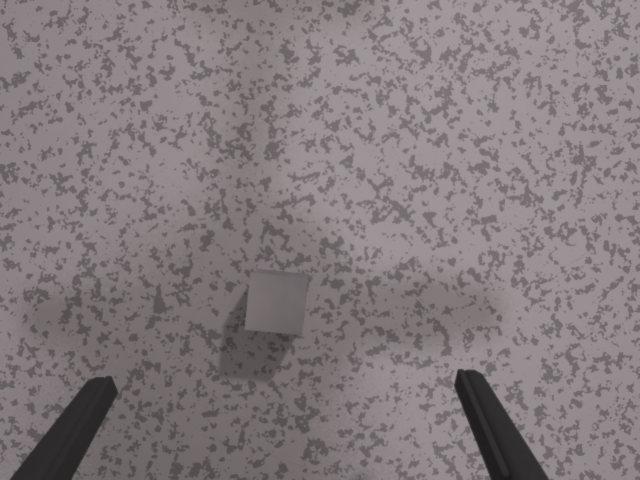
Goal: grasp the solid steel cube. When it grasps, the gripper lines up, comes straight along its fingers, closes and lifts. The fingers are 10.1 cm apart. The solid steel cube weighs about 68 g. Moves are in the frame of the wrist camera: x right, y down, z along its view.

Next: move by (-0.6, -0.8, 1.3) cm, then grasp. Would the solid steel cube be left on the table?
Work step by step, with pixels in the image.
Open fingertips: (118, 343) and (421, 337)
Their height above the table: 3.0 cm
Way in: clear.
Between the pads: nothing. They close 0.9 cm short of it.
Answer: Yes
